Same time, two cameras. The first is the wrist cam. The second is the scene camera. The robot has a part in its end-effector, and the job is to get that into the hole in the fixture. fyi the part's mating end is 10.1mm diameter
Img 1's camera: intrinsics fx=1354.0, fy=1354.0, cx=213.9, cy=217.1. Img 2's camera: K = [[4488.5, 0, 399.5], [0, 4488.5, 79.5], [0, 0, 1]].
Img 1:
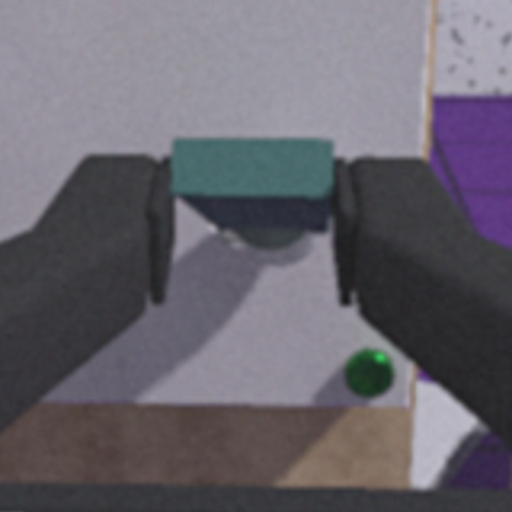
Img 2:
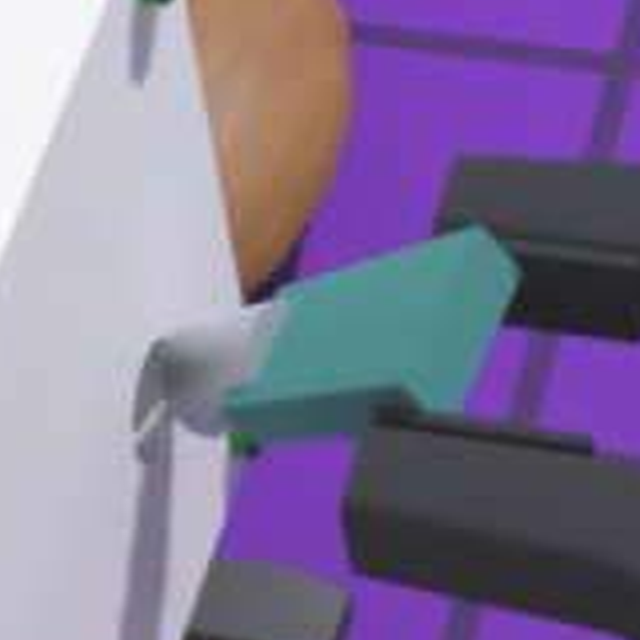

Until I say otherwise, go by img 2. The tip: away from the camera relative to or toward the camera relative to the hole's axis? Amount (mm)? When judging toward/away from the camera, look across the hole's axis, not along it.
away, 3.5 mm
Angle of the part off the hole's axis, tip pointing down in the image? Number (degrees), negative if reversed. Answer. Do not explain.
13.3
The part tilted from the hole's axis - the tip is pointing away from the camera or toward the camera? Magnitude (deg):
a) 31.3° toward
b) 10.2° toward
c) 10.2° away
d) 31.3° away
d
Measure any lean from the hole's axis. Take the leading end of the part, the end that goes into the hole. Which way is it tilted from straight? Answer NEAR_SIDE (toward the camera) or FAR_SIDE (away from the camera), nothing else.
FAR_SIDE
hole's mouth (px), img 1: (247, 209)
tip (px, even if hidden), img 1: (280, 227)
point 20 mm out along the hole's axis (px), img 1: (245, 271)
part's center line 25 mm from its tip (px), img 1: (256, 178)
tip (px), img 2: (201, 378)
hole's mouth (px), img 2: (153, 401)
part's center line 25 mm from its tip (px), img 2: (418, 336)
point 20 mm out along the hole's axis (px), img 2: (386, 436)
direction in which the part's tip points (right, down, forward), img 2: [-0.72, 0.18, 0.67]
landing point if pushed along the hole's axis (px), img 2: (169, 373)
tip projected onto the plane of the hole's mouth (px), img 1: (280, 219)
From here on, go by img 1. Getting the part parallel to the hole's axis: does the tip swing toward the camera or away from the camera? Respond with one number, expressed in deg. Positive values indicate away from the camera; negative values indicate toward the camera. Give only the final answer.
-33.2
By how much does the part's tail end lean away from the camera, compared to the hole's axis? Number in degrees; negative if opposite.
-33.2
